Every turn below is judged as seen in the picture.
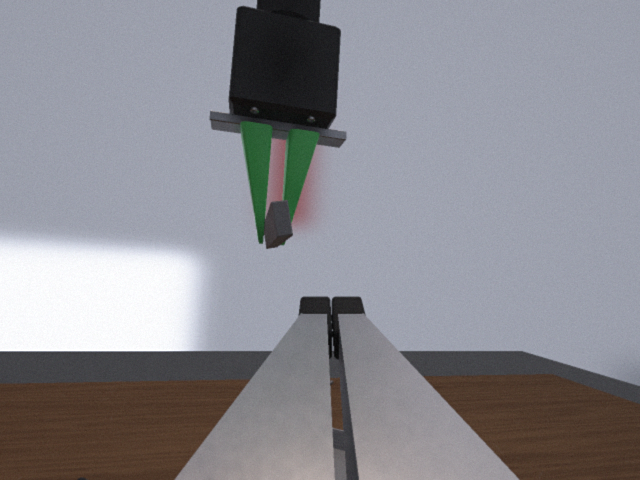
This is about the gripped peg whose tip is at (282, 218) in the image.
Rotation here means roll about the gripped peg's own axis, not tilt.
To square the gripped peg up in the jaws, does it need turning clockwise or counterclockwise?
clockwise
